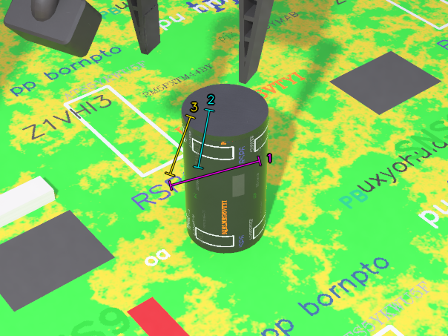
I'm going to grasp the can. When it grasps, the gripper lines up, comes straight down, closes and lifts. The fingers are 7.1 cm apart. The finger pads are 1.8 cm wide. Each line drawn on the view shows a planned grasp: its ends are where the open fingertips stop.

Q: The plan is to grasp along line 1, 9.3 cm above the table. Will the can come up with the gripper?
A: No
